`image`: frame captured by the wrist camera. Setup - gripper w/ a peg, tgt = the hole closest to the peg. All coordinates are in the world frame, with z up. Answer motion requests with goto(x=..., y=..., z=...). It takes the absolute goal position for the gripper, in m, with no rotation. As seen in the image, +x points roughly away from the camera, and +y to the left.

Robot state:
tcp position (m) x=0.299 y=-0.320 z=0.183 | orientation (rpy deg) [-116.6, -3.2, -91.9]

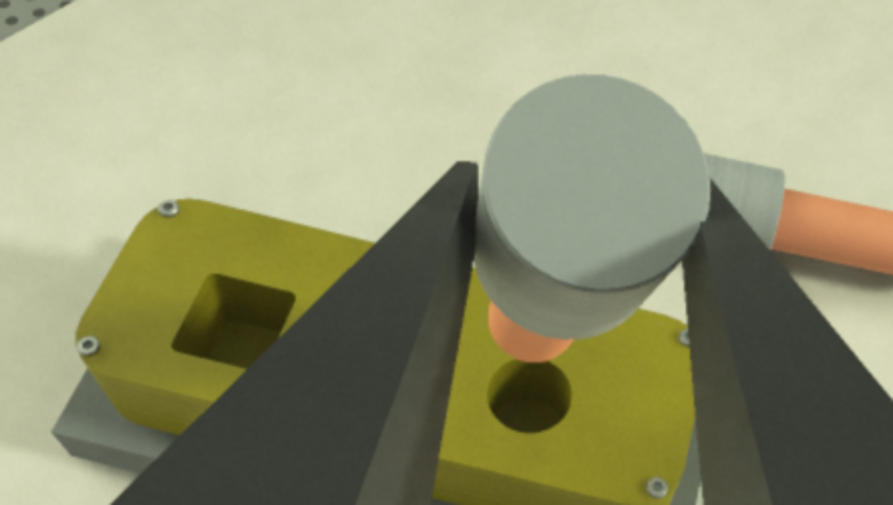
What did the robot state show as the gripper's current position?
x=0.299 y=-0.320 z=0.183
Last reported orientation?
[-116.6, -3.2, -91.9]
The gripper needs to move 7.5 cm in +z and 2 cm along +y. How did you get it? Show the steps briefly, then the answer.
Now at x=0.299 y=-0.320 z=0.183
Move by x=0.000 y=0.020 z=0.075
x: 0.299 + 0.000 = 0.299
y: -0.320 + 0.020 = -0.300
z: 0.183 + 0.075 = 0.258
Final answer: goto(x=0.299, y=-0.300, z=0.258)
